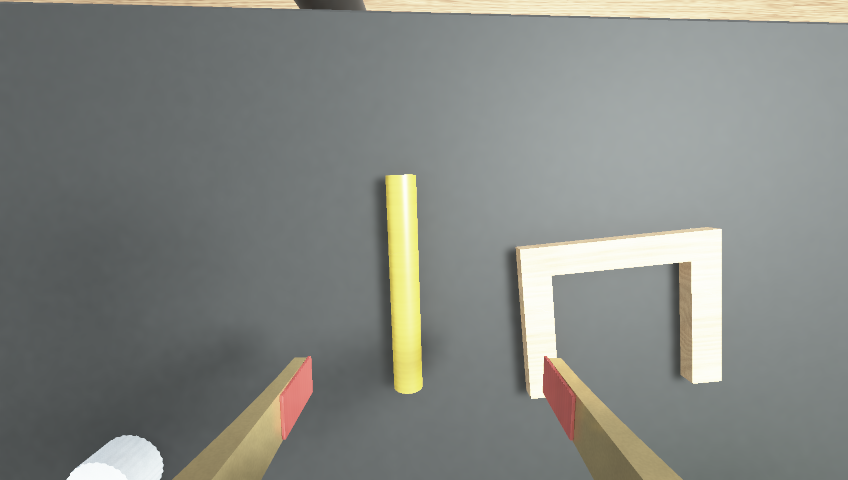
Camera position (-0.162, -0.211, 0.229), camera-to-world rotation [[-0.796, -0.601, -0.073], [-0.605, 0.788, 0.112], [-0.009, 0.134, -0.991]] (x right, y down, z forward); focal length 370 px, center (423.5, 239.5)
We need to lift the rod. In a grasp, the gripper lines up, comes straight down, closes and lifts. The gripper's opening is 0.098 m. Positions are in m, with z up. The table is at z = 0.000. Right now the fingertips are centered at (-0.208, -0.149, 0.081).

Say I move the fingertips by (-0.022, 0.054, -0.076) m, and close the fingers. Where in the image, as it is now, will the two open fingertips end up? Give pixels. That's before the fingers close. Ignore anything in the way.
(328, 398) and (479, 398)

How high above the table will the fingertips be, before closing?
0.005 m

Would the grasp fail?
Yes

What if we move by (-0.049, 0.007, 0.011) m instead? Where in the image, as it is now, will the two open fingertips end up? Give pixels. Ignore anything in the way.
(391, 469) and (633, 470)

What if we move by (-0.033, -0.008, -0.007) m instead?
(387, 394) and (606, 394)

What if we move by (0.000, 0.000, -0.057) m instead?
(342, 325) and (512, 325)
